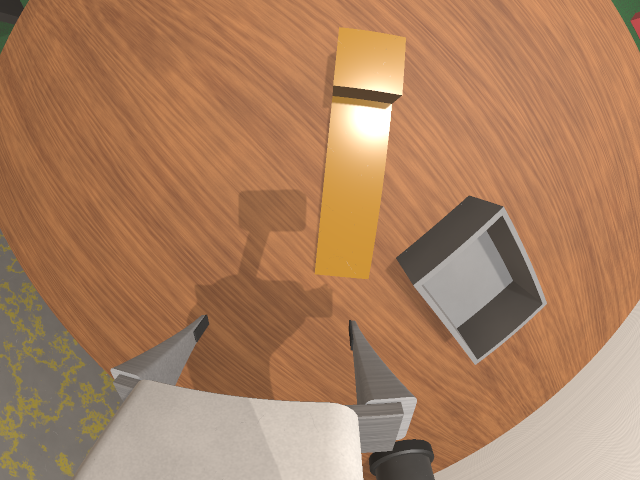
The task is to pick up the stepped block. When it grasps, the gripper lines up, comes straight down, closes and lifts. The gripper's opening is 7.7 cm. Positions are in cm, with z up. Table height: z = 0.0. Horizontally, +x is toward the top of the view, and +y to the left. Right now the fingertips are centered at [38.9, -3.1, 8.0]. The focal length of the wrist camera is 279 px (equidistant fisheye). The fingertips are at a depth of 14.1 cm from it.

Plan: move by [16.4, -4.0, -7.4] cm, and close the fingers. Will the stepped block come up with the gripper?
Yes

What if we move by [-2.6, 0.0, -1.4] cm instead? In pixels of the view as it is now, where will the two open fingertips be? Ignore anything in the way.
[223, 341] and [345, 346]

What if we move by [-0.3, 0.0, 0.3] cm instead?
[207, 326] and [348, 332]

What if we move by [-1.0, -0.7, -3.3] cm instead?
[238, 306] and [355, 308]

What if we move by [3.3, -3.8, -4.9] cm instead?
[284, 238] and [402, 238]

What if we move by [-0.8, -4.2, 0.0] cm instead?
[282, 336] and [422, 333]

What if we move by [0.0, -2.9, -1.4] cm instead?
[262, 310] and [396, 310]

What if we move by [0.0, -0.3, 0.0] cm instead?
[213, 319] and [354, 324]

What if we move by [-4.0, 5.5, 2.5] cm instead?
[131, 382] and [244, 405]
